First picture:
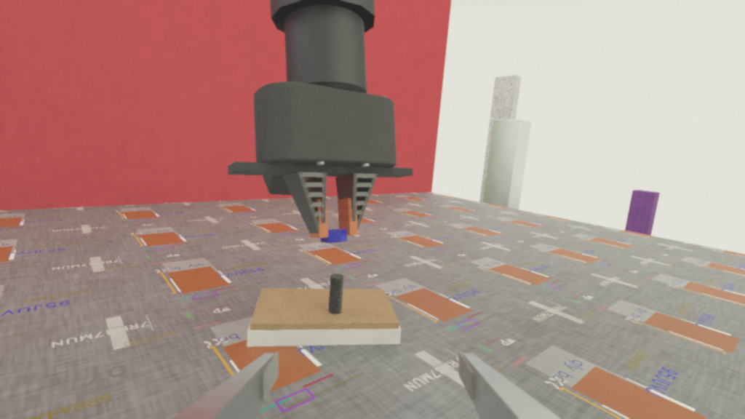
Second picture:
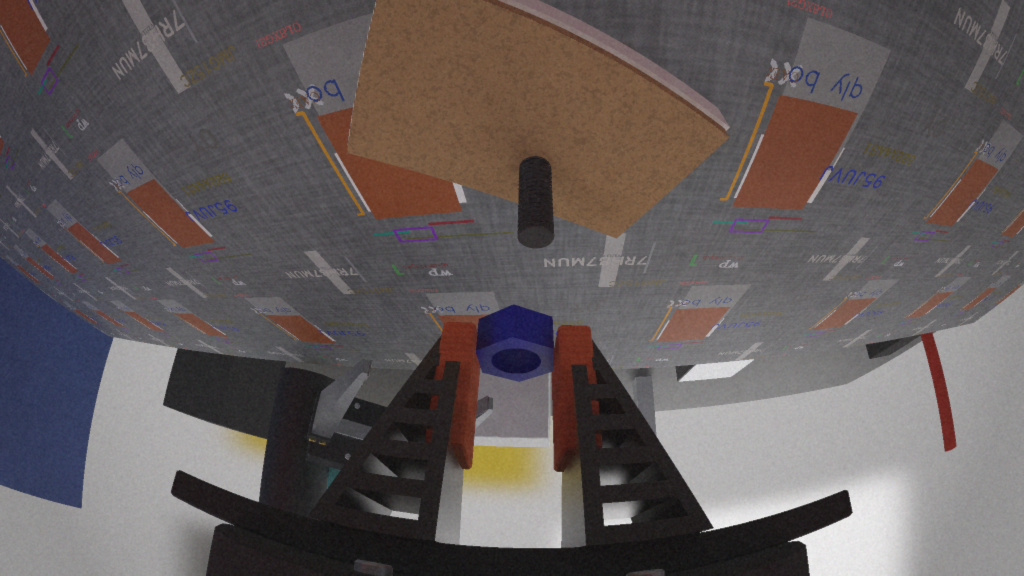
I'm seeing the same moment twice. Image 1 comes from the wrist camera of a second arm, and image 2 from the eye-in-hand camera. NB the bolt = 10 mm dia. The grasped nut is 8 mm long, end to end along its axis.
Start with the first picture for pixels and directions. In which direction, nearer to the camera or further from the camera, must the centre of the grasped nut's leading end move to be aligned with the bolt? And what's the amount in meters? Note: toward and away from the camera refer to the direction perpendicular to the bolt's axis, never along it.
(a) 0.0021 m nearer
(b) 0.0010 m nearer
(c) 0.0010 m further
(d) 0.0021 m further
d
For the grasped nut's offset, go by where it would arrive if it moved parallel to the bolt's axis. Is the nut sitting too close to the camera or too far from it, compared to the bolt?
Too close
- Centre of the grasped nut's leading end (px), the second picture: (517, 329)
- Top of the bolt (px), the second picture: (535, 238)
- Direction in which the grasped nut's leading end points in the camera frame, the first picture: [0.05, 1.00, -0.01]
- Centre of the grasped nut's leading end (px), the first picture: (334, 241)
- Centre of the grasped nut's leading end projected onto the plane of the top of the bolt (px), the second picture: (519, 238)
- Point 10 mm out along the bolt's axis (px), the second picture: (535, 270)
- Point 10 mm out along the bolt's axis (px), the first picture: (337, 262)
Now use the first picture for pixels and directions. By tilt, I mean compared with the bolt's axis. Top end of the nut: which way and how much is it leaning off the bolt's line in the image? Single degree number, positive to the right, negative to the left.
-6°
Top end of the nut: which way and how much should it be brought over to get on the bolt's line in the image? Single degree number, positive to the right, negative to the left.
6°
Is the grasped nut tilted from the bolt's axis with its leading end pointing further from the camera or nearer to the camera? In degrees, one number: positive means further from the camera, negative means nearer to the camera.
-11
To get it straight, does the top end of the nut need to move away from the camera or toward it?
Toward
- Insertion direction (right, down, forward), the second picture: [0.03, -0.87, 0.49]
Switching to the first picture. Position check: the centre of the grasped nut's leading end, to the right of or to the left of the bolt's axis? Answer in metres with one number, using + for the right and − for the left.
-0.0036
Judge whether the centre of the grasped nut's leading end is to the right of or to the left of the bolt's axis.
Left
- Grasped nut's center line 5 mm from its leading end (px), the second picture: (516, 347)
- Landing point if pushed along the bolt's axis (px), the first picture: (331, 276)
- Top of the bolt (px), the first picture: (337, 275)
